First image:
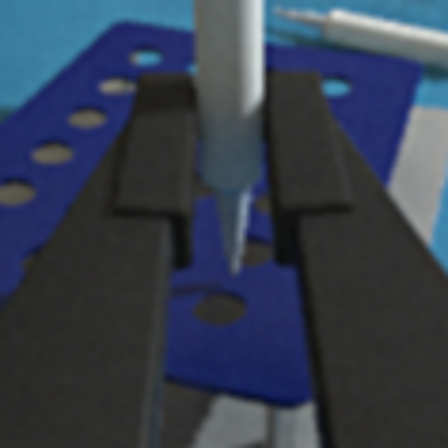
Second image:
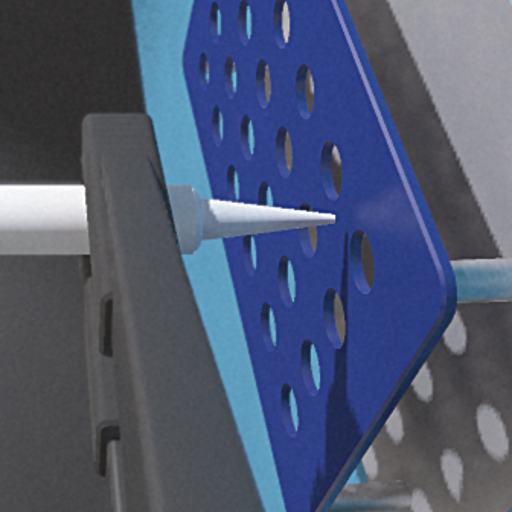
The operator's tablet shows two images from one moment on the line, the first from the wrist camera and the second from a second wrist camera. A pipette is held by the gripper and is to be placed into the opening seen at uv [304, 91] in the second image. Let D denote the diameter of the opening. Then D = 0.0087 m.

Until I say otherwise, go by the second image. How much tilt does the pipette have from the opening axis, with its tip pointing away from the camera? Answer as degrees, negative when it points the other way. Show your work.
Tip at [334, 219]
30 mm back along its center line: [120, 219]
If it were straight, that would be at [122, 226]
The difference has a component of 2.5 px farther from the camera
At about 1.21 px/mm, that's 2.5 / 1.21 = 2.1 mm
Its tail end leans asin(2.1 / 30) = 4° that way, so its tip points closer to the camera
Final answer: -4

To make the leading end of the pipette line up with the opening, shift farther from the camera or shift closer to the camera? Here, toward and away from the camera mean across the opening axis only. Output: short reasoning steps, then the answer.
The second image: tip at [334, 219], opening at [304, 91]
The first image: tip at [233, 272], opening at [275, 201]
Let g be the gap along the axis, d the offset away from the second image's camera, and s the offset downward in the second image
s ≈ 18.9 mm
In the second image it looks -3.3 mm out along the axis: 0.95 g + 0.32 d - 0.02 s = -3.3
In the first image it looks -6.4 mm across the axis (right is positive): -0.6 d - 0.8 s = -6.4
Solving: g = 1.8 mm, d = -14.5 mm
Final answer: farther

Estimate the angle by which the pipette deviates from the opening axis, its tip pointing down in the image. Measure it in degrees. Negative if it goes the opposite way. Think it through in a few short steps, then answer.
Tip at [334, 219]
30 mm back along its center line: [120, 219]
If it were straight, that would be at [122, 226]
The difference has a component of 6.3 px up in the image
At about 7.25 px/mm, that's 6.3 / 7.25 = 0.9 mm
Its tail end leans asin(0.9 / 30) = 2° that way, so its tip points down in the image
Final answer: 2
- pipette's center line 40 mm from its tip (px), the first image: [228, 59]
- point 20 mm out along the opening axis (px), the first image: [277, 113]
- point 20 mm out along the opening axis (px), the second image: [177, 95]
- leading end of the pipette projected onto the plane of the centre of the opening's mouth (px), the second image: [347, 218]
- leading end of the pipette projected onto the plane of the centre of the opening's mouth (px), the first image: [233, 280]

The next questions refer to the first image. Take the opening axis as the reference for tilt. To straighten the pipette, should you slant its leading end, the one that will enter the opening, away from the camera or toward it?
away
